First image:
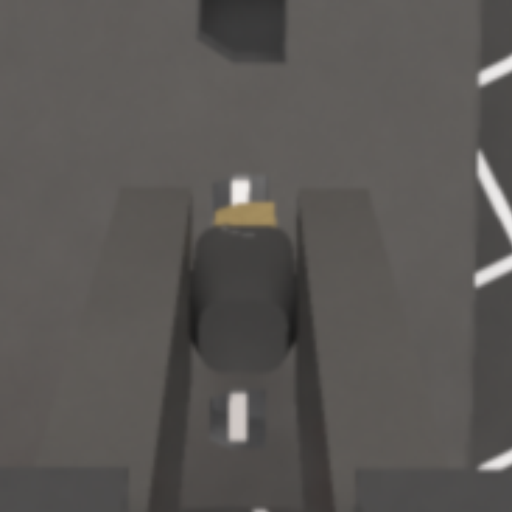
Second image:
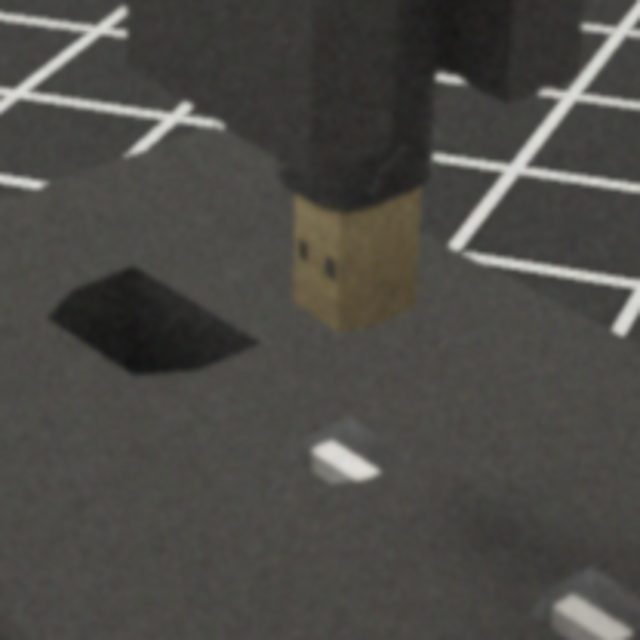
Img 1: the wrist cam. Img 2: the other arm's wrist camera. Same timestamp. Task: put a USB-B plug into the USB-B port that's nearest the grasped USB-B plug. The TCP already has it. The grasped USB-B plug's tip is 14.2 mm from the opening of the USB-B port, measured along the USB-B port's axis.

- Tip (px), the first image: [244, 232]
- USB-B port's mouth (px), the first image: [240, 205]
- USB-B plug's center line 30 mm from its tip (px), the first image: [243, 320]
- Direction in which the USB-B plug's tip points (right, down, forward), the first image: [-0.02, -0.17, 0.99]
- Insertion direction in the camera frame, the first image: [-0.01, -0.09, 1.00]
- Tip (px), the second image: [349, 304]
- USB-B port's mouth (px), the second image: [345, 452]
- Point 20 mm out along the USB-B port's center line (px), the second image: [338, 243]
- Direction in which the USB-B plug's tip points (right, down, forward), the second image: [-0.03, 0.89, 0.46]
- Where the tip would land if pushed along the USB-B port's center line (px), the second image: [354, 451]
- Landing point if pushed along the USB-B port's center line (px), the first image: [244, 208]

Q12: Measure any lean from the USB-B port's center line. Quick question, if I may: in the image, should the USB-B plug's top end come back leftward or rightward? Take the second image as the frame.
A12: It should come back 2.9° leftward.

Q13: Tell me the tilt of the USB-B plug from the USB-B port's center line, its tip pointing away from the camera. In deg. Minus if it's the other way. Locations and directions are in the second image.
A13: 3.4

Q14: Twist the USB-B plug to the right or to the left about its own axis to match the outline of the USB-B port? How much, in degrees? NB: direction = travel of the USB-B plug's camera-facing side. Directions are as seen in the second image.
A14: 0.0°

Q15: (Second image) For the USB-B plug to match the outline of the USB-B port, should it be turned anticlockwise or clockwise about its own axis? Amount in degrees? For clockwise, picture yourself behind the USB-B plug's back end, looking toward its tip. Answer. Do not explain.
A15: 0.0°

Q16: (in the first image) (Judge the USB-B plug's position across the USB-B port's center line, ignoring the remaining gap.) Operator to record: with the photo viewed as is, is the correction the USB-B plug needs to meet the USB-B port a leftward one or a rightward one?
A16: Leftward

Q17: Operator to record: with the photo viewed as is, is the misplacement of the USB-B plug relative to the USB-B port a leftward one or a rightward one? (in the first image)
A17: Rightward
